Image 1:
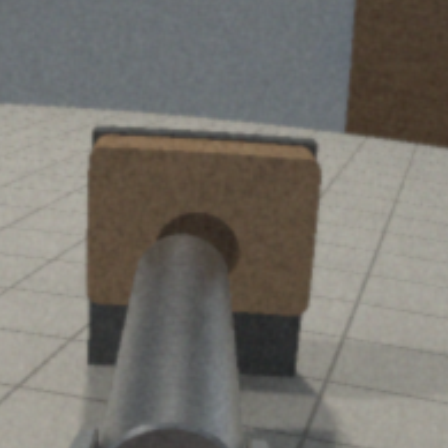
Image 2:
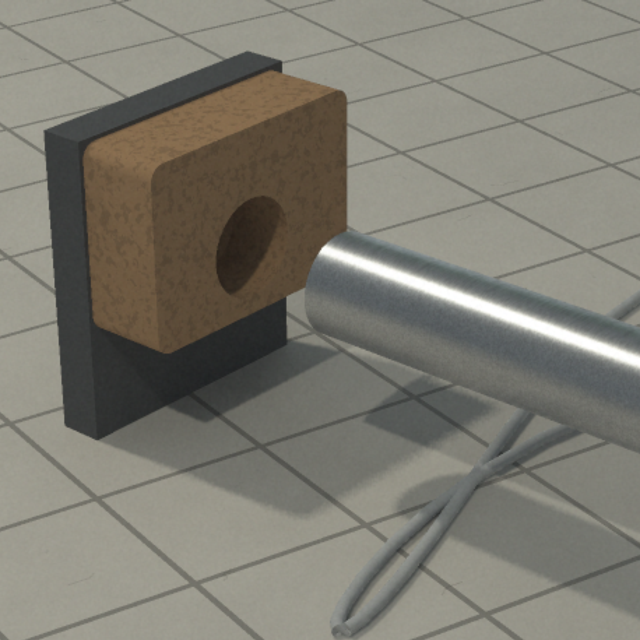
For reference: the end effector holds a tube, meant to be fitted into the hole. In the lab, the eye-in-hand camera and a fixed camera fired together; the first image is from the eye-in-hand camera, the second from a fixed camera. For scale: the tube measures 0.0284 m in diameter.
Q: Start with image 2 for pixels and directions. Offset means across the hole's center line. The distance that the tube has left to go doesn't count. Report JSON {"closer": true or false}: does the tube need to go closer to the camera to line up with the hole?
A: {"closer": false}
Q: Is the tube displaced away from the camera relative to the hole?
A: No
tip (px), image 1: (182, 279)
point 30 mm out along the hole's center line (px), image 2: (334, 276)
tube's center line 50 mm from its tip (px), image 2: (489, 336)
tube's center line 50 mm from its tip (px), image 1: (178, 336)
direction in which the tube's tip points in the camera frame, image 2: [-0.71, -0.34, 0.62]
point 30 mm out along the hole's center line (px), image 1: (197, 279)
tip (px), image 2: (340, 283)
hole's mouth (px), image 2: (252, 247)
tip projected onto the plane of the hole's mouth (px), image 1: (183, 248)
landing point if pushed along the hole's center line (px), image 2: (240, 247)
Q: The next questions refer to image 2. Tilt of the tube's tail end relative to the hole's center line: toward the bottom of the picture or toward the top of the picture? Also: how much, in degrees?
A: down, 0.1°
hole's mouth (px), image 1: (196, 253)
